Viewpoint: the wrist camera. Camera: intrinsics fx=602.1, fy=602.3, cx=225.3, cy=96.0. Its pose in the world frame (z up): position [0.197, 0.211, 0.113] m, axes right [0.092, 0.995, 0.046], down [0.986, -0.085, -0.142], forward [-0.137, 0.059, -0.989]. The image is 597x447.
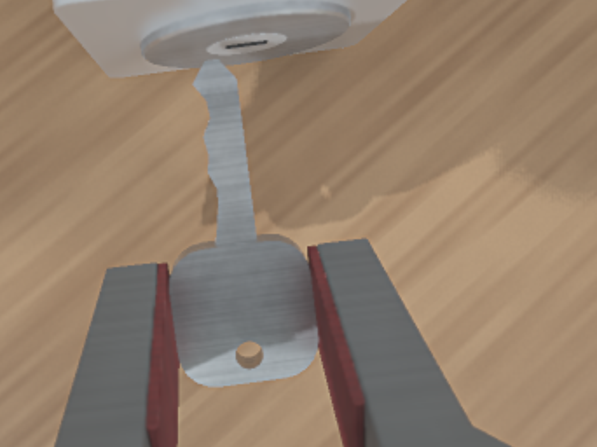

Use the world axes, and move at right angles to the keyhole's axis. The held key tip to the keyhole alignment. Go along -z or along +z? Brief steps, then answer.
Move right ≈ 5.4 mm, along [-0.05, 1.00, 0.08]
Move to the far side ≈ 7.1 mm, along [0.00, 0.08, -1.00]
z: 5.4 × 0.08 + 7.1 × -1.0 = -6.7 mm
Answer: -z

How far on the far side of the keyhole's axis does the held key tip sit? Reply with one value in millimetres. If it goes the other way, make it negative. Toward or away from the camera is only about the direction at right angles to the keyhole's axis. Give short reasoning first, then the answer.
Tip at [211, 60], keyhole at [246, 44]
Gap along the axis ≈ 3.0 mm
Pushed straight in, it lands at [208, 39]
Its miss has a component of 10.8 px to the near side
Scale that way ≈ 1.52 px/mm
Offset = 10.8 / 1.52 = 7.1 mm
Answer: -7.1

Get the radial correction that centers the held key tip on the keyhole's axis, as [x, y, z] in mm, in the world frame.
[-0.3, 6.0, -6.6]

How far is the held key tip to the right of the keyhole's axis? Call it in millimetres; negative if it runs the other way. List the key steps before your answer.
Tip at [211, 60], keyhole at [246, 44]
Gap along the axis ≈ 3.0 mm
Pushed straight in, it lands at [208, 39]
Its miss has a component of 37.0 px left
Scale that way ≈ 6.86 px/mm
Offset = 37.0 / 6.86 = 5.4 mm
Answer: -5.4

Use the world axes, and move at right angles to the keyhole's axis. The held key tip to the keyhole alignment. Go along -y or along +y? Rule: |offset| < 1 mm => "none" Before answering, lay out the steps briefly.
Move right ≈ 5.4 mm, along [-0.05, 1.00, 0.08]
Move to the far side ≈ 7.1 mm, along [0.00, 0.08, -1.00]
y: 5.4 × 1.0 + 7.1 × 0.08 = 6.0 mm
Answer: +y

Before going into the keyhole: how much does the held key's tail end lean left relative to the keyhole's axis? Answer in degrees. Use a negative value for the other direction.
1

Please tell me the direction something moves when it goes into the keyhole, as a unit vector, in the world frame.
[-1.00, -0.05, 0.00]

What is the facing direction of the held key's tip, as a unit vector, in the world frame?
[-0.98, -0.05, 0.20]

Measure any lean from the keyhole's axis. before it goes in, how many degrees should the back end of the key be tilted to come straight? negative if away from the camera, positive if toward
+12°

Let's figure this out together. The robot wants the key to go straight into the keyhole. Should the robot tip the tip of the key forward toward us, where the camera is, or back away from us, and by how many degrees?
Back away from us, 12 degrees.

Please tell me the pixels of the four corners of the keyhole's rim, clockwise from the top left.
[226, 45], [268, 39], [266, 43], [225, 49]

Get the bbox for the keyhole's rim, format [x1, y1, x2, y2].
[225, 39, 268, 49]

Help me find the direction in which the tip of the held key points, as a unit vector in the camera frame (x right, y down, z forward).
[-0.13, -0.99, -0.07]

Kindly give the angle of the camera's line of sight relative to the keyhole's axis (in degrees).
78

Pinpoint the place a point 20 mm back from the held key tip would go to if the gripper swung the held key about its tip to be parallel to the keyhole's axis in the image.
[232, 204]

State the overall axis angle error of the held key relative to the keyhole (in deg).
12
